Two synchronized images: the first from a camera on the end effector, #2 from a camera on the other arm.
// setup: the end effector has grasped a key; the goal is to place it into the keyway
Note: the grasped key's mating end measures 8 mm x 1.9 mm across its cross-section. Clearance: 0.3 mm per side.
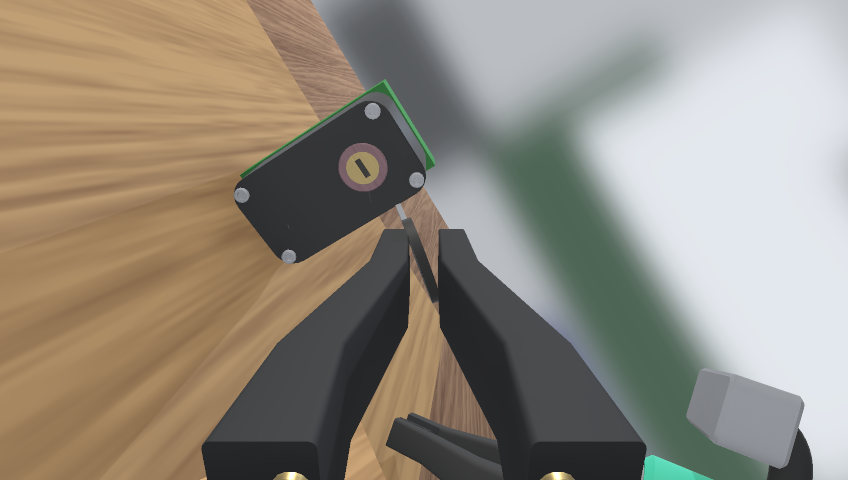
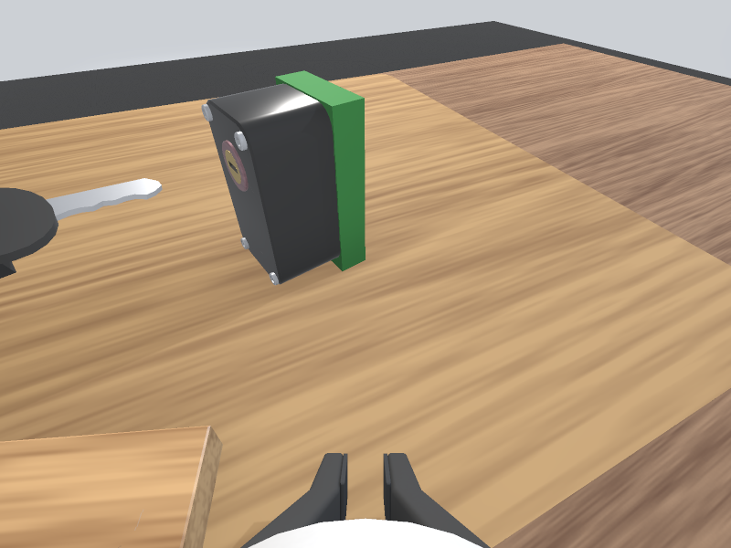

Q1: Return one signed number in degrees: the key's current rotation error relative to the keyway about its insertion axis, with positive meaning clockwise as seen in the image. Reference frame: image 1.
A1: 14
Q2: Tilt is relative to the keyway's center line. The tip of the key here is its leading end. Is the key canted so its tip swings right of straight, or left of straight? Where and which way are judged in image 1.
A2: Left
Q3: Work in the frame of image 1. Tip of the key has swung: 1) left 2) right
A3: 1
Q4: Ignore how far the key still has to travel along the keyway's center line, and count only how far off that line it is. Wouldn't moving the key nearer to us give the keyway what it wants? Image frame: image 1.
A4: Yes
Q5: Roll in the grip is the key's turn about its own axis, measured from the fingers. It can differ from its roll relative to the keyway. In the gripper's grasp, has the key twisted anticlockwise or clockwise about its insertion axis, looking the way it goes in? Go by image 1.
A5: Anticlockwise
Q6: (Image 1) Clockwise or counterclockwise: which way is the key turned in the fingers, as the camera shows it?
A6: counterclockwise
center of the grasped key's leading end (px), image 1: [400, 210]
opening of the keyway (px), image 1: [362, 168]
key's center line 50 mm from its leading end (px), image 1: [425, 270]
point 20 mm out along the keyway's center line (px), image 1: [357, 180]
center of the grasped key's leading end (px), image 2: [160, 185]
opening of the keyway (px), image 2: [233, 167]
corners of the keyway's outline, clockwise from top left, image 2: [228, 160], [236, 168], [238, 174], [229, 166]
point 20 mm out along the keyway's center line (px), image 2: [183, 182]
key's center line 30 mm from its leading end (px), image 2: [50, 210]
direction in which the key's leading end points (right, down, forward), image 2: [0.70, -0.38, 0.60]
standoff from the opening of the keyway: 0.0297 m
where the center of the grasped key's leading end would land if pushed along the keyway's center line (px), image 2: [244, 160]
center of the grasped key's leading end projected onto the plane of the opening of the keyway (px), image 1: [402, 188]
